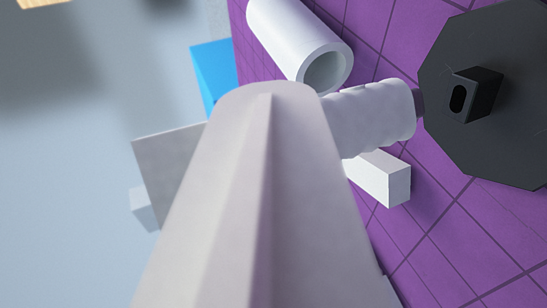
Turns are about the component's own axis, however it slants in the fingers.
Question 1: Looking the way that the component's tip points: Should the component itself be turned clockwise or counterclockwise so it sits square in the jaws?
clockwise

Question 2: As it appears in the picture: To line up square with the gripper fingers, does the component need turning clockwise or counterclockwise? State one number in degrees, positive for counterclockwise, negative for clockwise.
-26.1

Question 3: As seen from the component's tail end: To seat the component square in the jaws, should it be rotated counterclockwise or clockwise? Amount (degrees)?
clockwise, 26.1°
